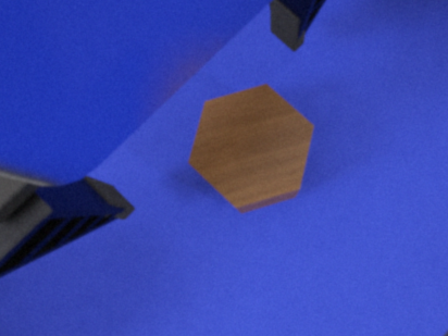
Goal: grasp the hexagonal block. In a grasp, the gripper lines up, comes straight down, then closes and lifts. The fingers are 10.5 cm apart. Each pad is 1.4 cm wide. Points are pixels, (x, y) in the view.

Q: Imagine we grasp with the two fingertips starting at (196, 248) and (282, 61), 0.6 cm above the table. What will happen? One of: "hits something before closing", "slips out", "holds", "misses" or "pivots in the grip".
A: holds
